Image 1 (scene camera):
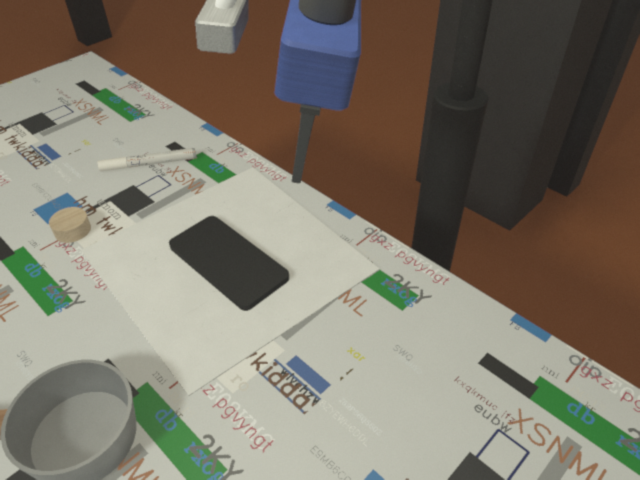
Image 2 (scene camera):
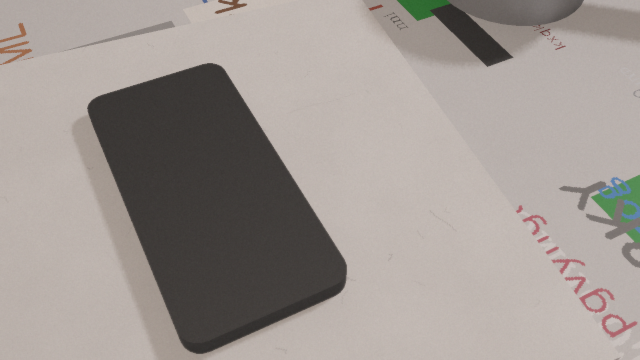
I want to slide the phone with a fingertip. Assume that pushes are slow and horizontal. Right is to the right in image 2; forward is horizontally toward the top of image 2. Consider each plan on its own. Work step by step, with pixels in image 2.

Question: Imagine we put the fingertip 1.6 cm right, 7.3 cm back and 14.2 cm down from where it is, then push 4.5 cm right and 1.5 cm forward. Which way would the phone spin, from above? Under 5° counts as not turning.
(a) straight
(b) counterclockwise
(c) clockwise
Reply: Center of mass: (205, 185)
Path: (64, 214) to (171, 189)
Looking along the push, its line passes 0.2 cm left of the center of mass.
That leaves almost no lever to turn it.
Answer: a

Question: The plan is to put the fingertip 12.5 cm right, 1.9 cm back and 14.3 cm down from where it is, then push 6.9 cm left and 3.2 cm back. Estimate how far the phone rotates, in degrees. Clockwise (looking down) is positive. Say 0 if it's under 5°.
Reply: Center of mass: (205, 185)
Path: (308, 130) to (162, 177)
Looking along the push, its line passes 1.3 cm right of the center of mass.
Pushing on the right turns it counterclockwise.
Answer: -32
